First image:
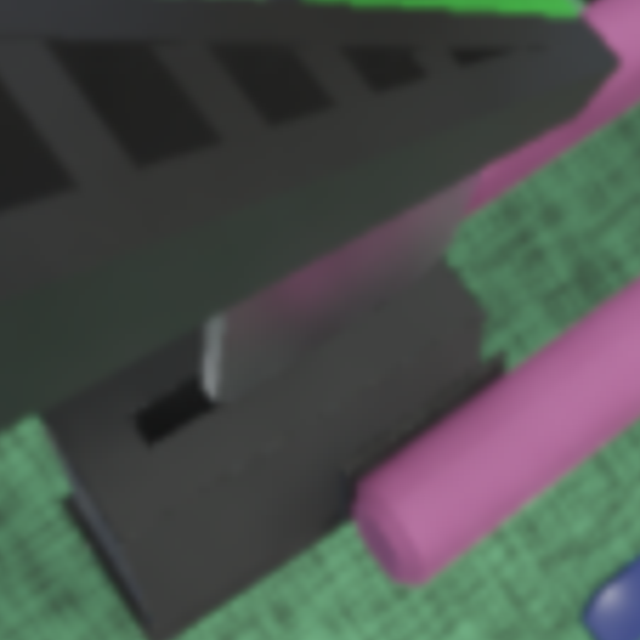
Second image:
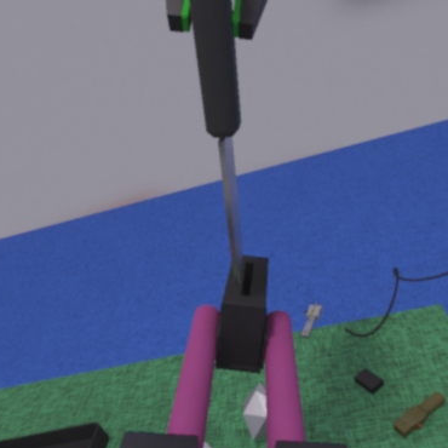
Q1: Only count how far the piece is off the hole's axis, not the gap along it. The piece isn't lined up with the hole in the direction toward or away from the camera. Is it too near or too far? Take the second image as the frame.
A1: Too near
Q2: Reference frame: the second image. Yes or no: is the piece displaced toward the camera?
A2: Yes
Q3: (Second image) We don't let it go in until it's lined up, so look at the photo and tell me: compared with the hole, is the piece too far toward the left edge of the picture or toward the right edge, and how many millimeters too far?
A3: Toward the left edge, 4.0 mm
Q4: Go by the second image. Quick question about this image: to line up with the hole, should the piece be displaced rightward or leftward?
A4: It should be displaced rightward.
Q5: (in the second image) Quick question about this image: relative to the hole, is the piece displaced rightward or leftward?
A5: It's displaced leftward.
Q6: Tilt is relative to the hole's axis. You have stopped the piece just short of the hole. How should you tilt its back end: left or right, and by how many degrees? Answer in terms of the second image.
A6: Right, 9°
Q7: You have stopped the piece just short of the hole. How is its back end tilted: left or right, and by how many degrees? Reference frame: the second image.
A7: Left, 9°
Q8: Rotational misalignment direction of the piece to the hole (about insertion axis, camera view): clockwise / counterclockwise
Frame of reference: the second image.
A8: counterclockwise
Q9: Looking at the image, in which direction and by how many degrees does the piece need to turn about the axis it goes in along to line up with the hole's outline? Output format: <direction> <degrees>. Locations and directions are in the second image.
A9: clockwise 2
